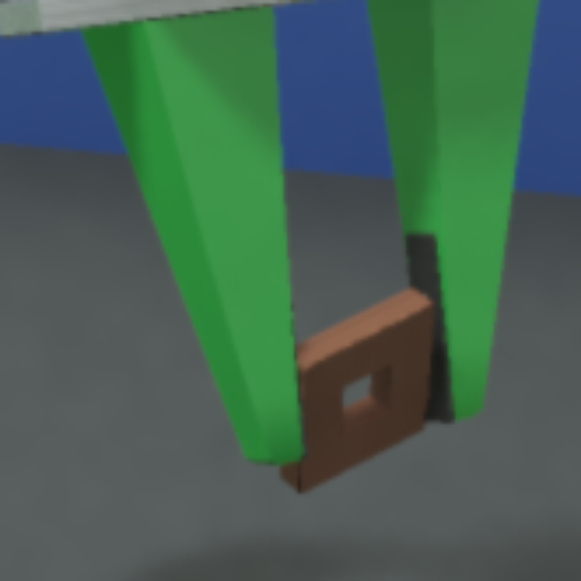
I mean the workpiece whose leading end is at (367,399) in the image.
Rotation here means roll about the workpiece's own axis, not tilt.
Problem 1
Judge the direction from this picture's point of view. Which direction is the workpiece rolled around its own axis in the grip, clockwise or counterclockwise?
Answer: counterclockwise
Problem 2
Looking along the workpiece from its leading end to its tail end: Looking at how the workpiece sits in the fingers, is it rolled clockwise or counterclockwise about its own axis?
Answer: counterclockwise
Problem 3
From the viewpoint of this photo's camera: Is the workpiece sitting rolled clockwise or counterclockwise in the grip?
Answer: counterclockwise
